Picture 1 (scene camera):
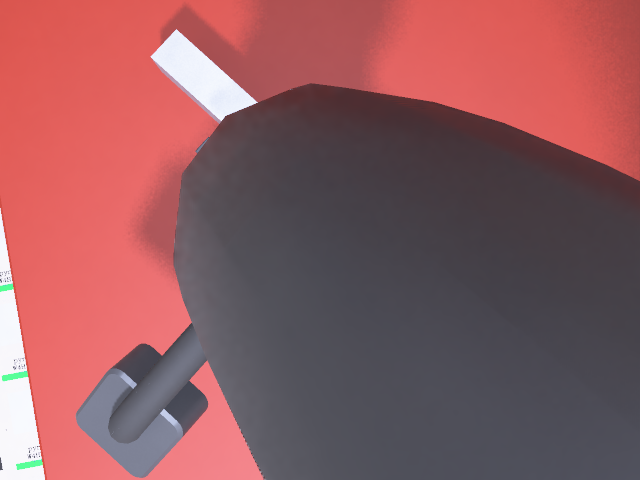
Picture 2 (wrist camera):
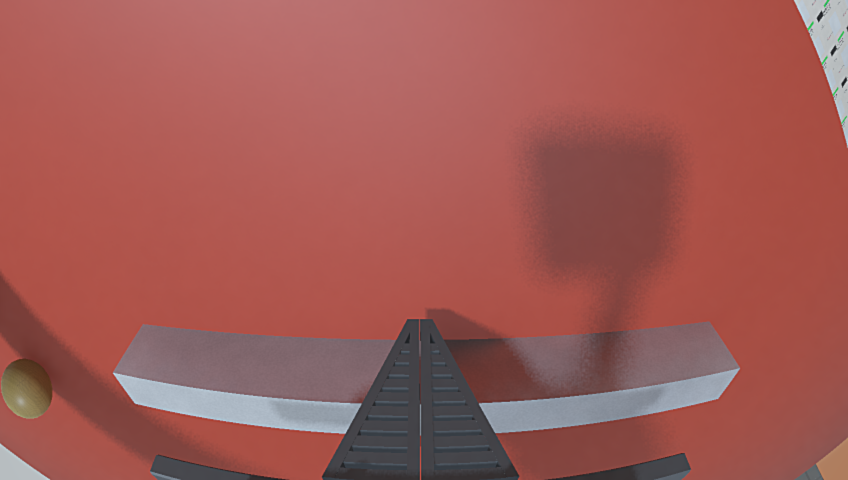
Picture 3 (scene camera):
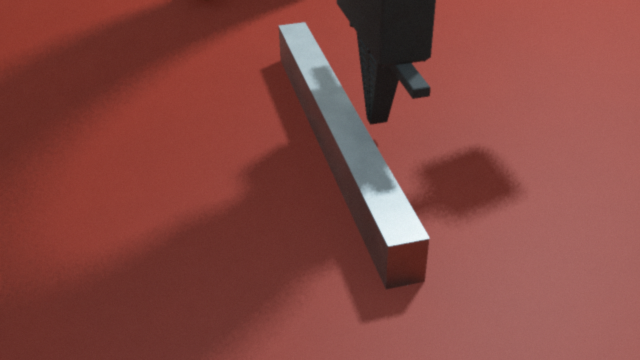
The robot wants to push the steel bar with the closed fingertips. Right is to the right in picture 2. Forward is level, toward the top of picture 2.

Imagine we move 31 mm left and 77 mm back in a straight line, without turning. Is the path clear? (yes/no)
no
